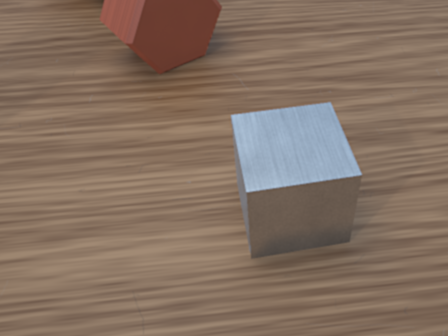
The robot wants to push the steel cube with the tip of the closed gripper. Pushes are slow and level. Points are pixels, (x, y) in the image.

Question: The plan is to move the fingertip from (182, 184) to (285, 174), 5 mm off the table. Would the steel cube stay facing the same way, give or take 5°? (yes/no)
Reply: no
